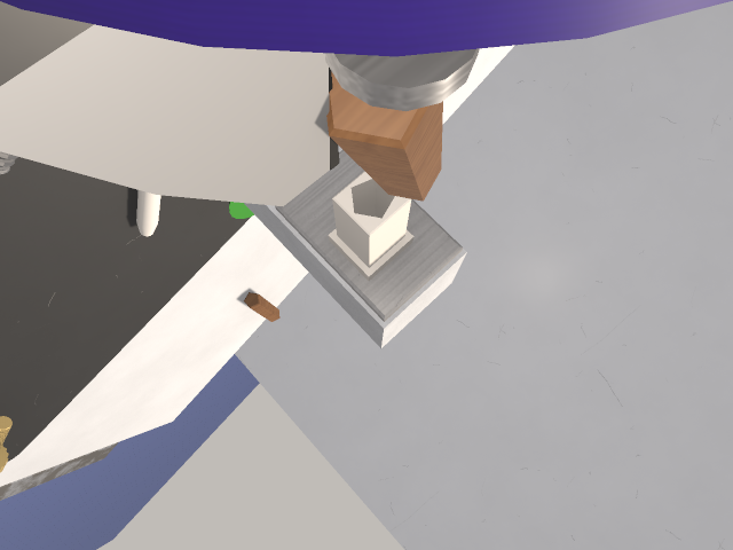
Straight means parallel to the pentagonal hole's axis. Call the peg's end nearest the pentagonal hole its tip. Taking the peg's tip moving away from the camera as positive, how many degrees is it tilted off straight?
21°
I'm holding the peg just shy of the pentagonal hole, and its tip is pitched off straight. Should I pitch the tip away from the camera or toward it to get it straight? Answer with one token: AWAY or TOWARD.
TOWARD
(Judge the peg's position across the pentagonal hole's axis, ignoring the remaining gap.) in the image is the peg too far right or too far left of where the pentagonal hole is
too far right
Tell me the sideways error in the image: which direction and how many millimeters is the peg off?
Right, 8.7 mm
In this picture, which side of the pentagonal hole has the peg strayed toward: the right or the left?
It has strayed toward the right.
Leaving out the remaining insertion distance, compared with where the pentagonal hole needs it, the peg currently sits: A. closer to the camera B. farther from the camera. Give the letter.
A
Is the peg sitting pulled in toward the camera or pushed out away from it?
Pulled in toward the camera, 9.6 mm.
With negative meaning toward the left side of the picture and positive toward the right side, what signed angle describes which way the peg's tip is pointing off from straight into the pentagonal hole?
+5°
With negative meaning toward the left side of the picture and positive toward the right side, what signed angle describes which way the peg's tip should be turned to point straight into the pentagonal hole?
-5°
